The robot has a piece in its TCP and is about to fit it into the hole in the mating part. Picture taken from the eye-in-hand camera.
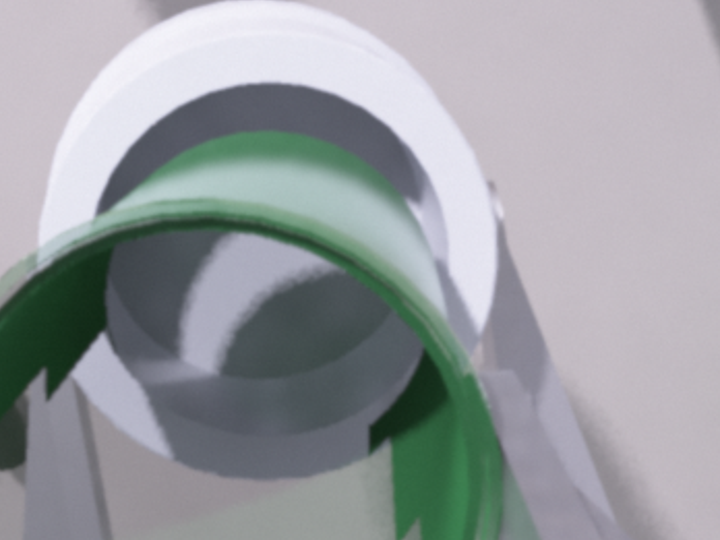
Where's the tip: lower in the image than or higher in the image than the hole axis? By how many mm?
lower, 3 mm
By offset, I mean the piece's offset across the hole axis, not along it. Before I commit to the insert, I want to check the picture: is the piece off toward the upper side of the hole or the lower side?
It's off toward the lower side in the picture.
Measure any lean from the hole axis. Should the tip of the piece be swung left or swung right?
It should be swung left.
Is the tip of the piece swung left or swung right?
It's swung right.
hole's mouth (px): [269, 263]
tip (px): [267, 301]
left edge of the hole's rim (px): [87, 265]
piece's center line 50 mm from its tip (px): [223, 436]
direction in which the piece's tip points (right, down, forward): [0.08, -0.24, 0.97]
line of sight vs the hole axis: 12.0°
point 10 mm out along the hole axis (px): [272, 281]
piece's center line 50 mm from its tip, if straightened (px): [292, 433]
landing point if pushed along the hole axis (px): [265, 286]
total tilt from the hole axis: 6.7°
